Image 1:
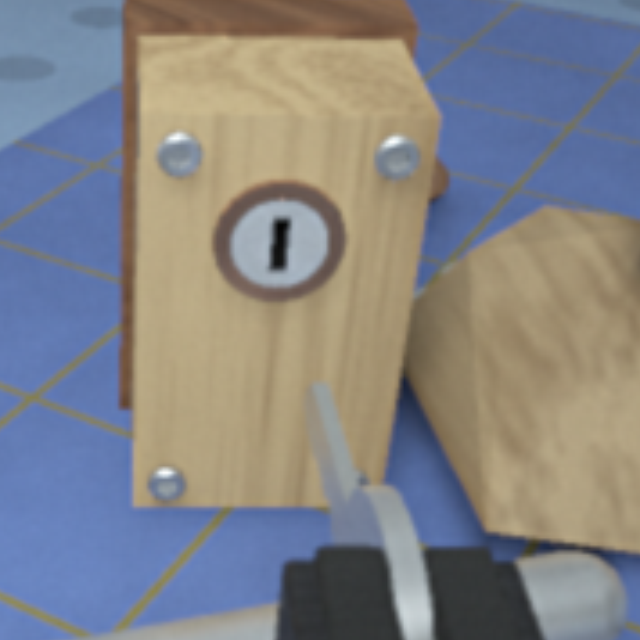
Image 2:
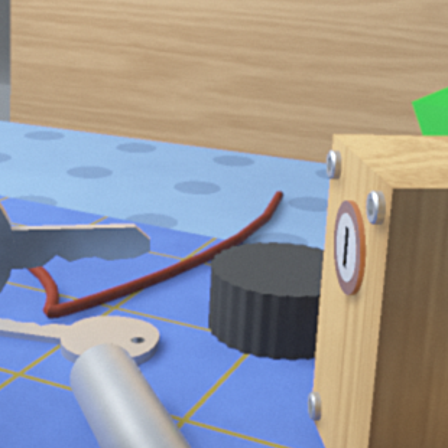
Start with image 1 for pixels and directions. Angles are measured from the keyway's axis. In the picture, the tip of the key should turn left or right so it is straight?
right
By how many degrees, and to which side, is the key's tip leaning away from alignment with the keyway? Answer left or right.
2.4 degrees, left
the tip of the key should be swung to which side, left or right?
right
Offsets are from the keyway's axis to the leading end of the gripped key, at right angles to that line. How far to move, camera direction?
0.9 mm away from the camera.
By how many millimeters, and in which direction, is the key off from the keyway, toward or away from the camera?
0.9 mm toward the camera
